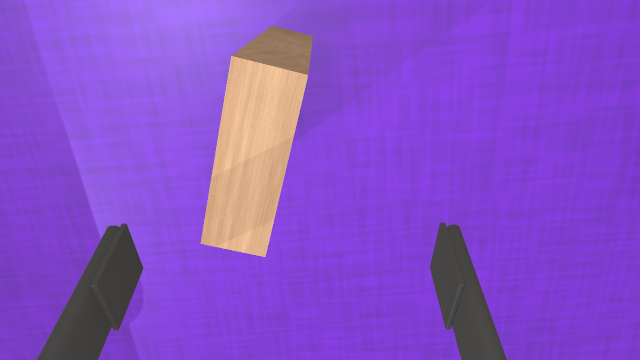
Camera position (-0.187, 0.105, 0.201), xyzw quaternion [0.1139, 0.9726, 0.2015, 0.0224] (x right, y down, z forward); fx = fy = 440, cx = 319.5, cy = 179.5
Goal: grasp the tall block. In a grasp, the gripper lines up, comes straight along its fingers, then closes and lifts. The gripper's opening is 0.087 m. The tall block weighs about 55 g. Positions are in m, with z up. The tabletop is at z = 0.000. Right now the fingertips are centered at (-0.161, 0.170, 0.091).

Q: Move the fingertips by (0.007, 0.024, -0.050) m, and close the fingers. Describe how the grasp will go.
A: The fingers miss it, and close on air.

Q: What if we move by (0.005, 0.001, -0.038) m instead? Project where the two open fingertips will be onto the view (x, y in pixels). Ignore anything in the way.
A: (163, 197) and (396, 197)

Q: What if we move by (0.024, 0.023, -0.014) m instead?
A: (113, 295) and (365, 294)

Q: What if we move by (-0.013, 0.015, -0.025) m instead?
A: (214, 236) and (459, 236)
